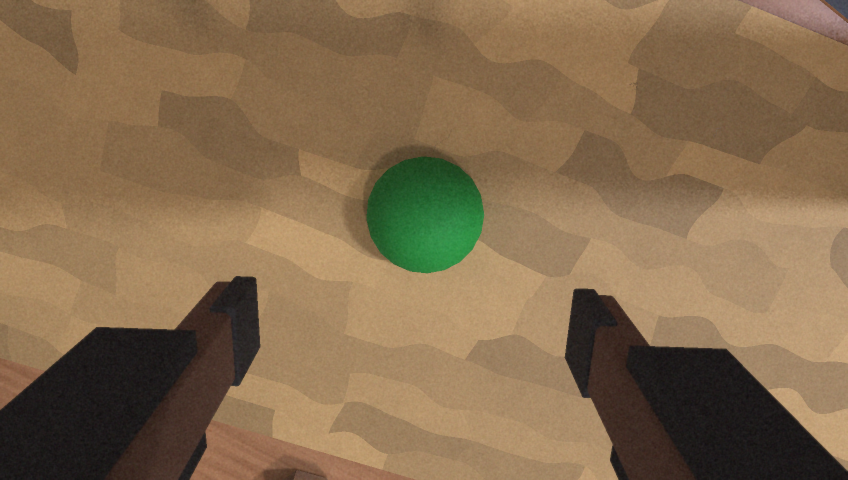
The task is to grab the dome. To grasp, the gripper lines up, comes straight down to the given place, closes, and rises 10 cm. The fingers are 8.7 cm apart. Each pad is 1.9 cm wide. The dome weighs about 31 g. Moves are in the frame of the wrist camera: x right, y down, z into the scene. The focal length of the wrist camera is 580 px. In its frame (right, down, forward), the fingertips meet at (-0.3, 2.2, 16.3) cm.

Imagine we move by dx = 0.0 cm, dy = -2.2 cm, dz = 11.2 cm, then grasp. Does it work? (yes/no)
no

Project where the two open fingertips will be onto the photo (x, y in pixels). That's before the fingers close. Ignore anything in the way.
(326, 236) and (510, 242)
